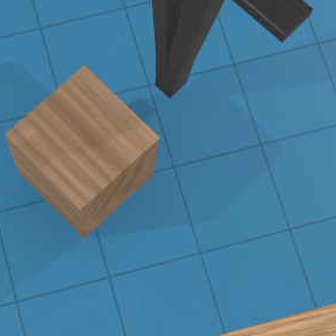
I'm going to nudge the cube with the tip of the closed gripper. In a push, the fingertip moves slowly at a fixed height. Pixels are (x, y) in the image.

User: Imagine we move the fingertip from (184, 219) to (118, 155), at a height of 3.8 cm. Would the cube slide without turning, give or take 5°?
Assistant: No
